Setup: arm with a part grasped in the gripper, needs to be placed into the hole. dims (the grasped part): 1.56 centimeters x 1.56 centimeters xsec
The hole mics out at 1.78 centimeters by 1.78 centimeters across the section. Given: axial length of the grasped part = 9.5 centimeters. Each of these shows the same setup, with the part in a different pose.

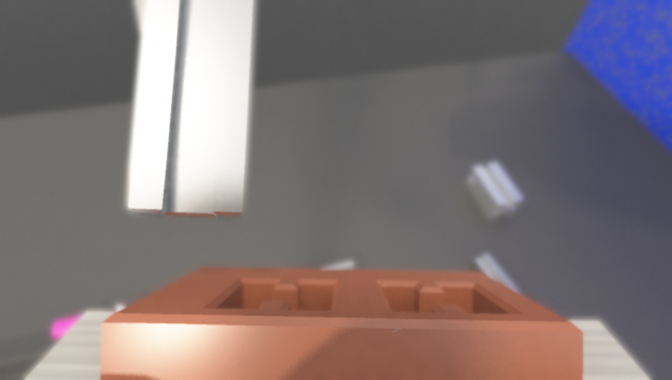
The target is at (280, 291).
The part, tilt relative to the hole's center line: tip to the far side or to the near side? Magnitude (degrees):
7.2° to the near side

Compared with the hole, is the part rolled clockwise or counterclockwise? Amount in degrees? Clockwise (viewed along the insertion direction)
16.5° counterclockwise
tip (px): (192, 217)

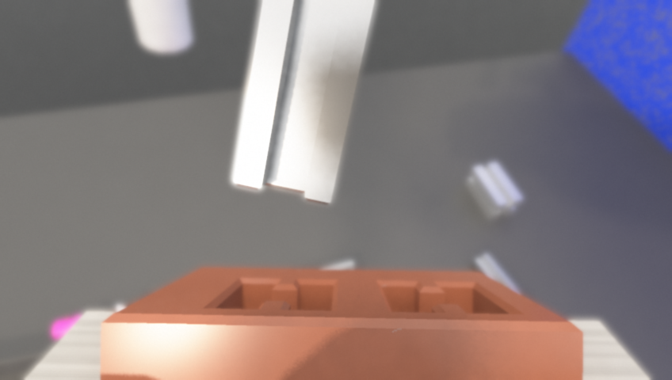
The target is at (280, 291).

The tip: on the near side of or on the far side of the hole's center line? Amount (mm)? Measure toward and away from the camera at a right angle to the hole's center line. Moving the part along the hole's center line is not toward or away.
1.8 mm to the far side

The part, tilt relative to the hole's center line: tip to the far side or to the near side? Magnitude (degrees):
14.2° to the far side

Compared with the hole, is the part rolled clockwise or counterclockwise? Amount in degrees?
0.0°
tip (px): (289, 186)

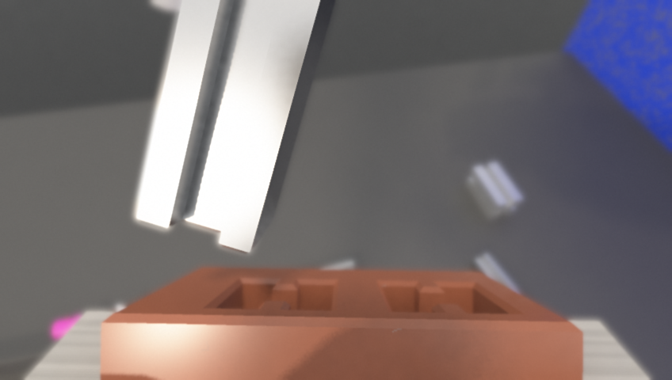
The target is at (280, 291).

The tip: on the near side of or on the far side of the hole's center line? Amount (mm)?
4.8 mm to the near side

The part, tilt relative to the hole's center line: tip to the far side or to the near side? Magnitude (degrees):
15.4° to the far side

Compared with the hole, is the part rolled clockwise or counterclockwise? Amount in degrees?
0.8° counterclockwise
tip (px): (213, 223)

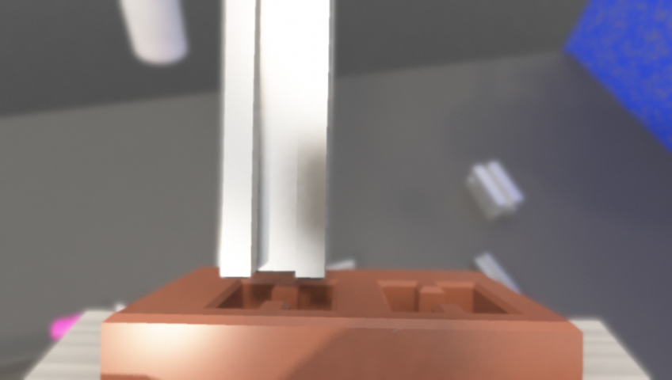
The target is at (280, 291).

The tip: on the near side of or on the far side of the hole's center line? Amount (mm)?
0.0 mm

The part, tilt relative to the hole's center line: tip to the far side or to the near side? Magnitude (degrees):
0.0°

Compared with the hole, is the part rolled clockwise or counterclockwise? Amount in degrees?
0.0°
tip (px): (281, 269)

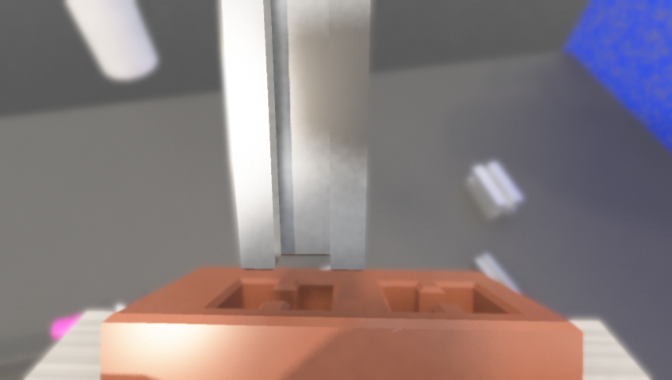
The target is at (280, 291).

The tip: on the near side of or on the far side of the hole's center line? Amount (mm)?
10.1 mm to the near side

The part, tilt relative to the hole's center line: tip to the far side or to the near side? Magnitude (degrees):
15.4° to the far side

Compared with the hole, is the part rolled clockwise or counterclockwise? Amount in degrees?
0.1° clockwise
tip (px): (308, 247)

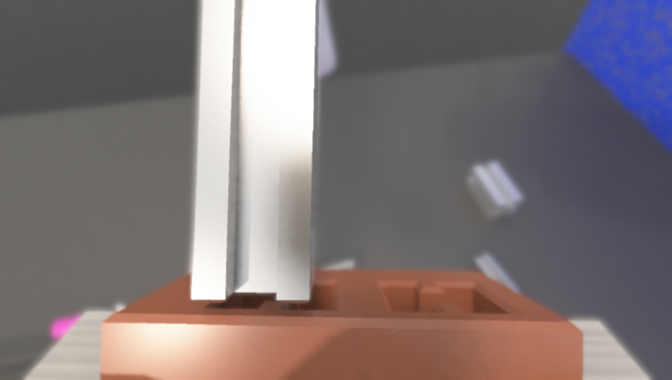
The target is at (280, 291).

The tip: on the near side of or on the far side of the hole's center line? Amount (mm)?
6.1 mm to the near side

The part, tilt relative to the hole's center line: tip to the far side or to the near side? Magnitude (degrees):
2.5° to the near side

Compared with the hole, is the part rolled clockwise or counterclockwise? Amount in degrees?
1.5° counterclockwise
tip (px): (261, 291)

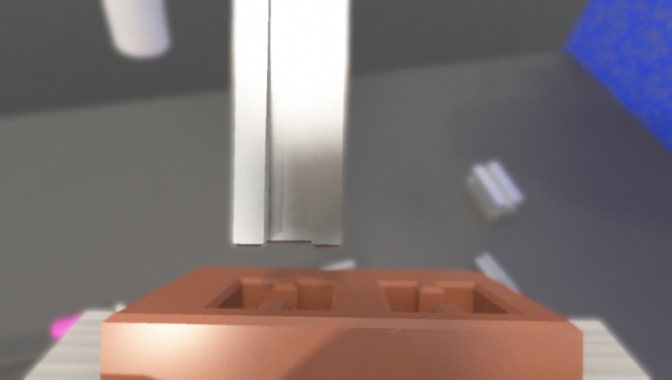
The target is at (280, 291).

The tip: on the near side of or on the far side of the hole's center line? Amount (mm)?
2.8 mm to the near side

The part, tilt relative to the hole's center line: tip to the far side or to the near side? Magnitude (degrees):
0.1° to the near side

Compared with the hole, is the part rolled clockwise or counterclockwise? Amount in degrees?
3.1° counterclockwise
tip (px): (291, 241)

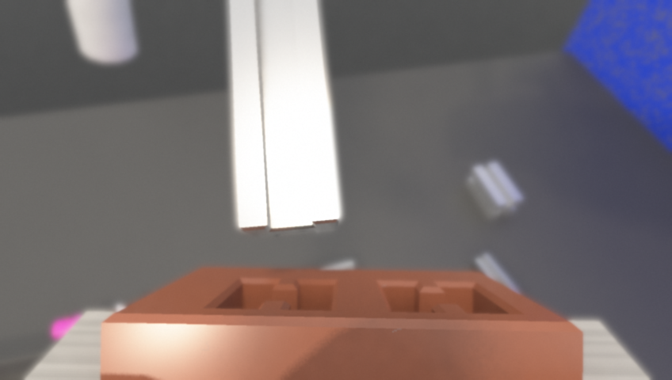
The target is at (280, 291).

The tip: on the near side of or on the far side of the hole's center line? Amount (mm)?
1.1 mm to the far side

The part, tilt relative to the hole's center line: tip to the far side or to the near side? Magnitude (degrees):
12.2° to the near side

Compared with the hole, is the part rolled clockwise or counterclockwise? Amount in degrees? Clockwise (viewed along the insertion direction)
2.2° counterclockwise
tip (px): (294, 231)
